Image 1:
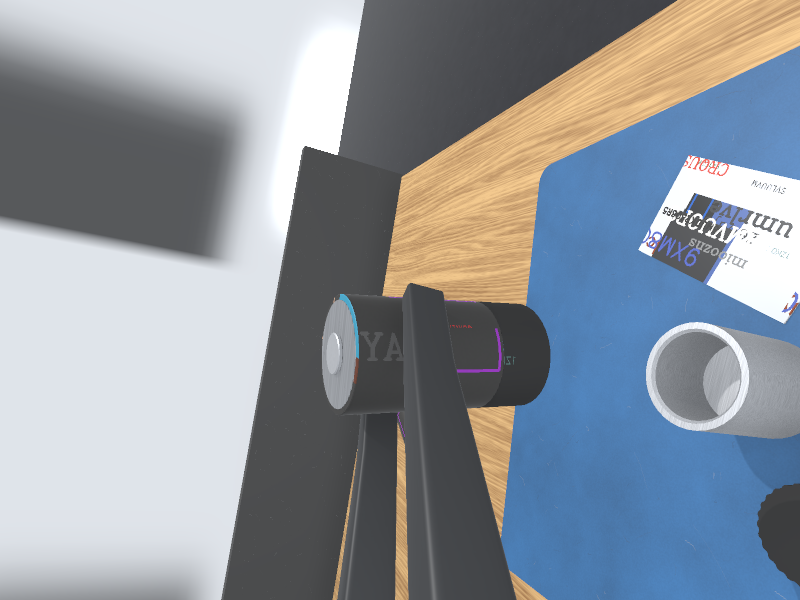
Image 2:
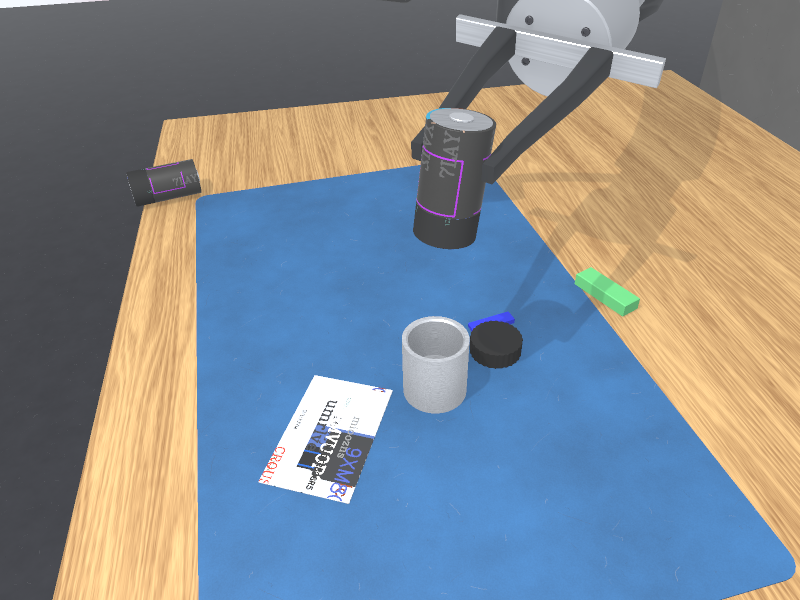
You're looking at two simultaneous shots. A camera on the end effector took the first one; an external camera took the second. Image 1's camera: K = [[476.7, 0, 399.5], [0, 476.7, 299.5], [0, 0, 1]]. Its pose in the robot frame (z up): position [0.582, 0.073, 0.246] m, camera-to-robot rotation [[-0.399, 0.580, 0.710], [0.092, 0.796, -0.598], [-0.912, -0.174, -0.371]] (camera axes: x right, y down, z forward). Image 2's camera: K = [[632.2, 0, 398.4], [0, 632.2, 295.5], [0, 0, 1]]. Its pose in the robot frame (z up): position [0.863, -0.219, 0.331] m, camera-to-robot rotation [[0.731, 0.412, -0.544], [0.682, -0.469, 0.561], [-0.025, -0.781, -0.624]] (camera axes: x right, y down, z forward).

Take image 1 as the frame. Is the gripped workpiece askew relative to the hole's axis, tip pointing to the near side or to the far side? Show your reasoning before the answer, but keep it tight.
Tip at [515, 353]
50 mm back along its center line: [374, 353]
If it were straight, that would be at [373, 331]
The difference has a component of 2.8 px to the near side
At about 1.18 px/mm, that's 2.8 / 1.18 = 2.4 mm
Its rear end leans asin(2.4 / 50) = 3° that way, so its tip points to the far side
Final answer: Far side
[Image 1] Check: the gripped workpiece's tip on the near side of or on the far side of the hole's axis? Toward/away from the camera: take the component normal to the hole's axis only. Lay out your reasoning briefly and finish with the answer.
Image 1: tip at [515, 353], hole at [692, 375]
Image 2: tip at [444, 233], hole at [435, 338]
Let g be the gap along the axis, d the offset away from image 1's camera, and s the offset downward in image 1
s ≈ 2.6 mm
In image 1 it looks 49.3 mm out along the axis: 0.59 g + 0.81 d - 0.01 s = 49.3
In image 2 it looks 54.4 mm out along the axis: 0.74 g - 0.65 d + 0.16 s = 54.4
Solving: g = 77.1 mm, d = 4.7 mm
Final answer: Far side
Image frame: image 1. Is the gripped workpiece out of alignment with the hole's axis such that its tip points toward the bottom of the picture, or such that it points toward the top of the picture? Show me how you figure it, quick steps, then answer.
Tip at [515, 353]
50 mm back along its center line: [374, 353]
If it were straight, that would be at [373, 331]
The difference has a component of 21.9 px toward the bottom of the picture
At about 3.51 px/mm, that's 21.9 / 3.51 = 6.2 mm
Its rear end leans asin(6.2 / 50) = 7° that way, so its tip points toward the top of the picture
Final answer: Up
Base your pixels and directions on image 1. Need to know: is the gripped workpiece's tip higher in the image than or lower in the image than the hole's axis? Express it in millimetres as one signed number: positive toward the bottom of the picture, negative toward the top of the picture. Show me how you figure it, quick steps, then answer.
Tip at [515, 353], hole at [692, 375]
Gap along the axis ≈ 77.3 mm
Pushed straight in, it lands at [679, 380]
Its miss has a component of 6.9 px toward the bottom of the picture
Scale that way ≈ 2.62 px/mm
Offset = 6.9 / 2.62 = 2.6 mm
Final answer: 2.6
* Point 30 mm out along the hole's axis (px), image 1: [634, 365]
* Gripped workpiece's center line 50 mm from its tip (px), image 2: [458, 141]
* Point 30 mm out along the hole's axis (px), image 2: [436, 299]
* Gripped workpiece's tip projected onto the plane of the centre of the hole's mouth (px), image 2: [441, 342]
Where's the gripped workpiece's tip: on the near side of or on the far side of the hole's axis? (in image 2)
Near side
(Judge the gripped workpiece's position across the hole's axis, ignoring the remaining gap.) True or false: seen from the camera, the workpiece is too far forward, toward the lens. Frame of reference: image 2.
True
